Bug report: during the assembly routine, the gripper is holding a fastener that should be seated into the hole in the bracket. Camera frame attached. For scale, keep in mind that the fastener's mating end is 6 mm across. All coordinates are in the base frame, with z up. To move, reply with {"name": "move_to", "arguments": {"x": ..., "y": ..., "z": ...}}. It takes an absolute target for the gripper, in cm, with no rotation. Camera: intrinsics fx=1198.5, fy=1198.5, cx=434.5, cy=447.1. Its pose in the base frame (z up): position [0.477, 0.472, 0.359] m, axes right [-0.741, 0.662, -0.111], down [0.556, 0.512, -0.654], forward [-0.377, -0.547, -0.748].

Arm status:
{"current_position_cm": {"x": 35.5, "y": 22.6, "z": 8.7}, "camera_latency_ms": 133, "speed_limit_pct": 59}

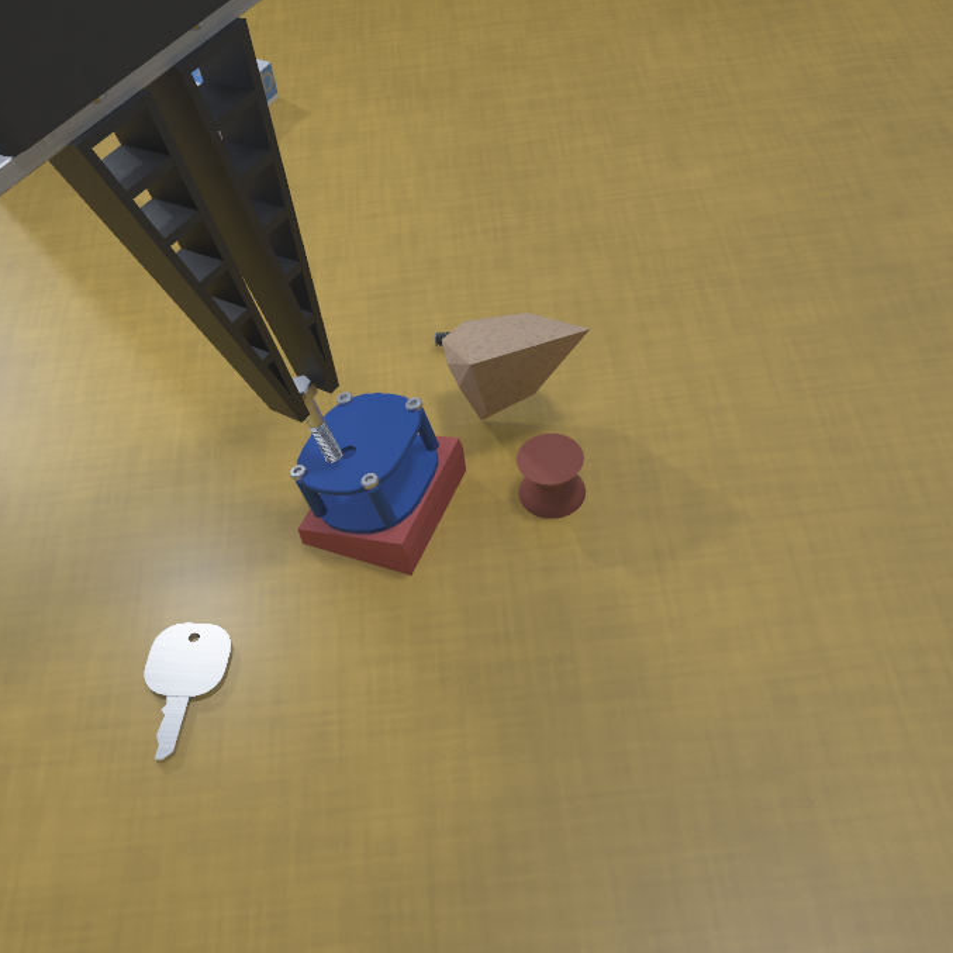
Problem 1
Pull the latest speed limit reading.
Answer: 59%
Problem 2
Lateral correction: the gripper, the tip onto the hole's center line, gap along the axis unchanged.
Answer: {"name": "move_to", "arguments": {"x": 35.0, "y": 22.5, "z": 8.7}}
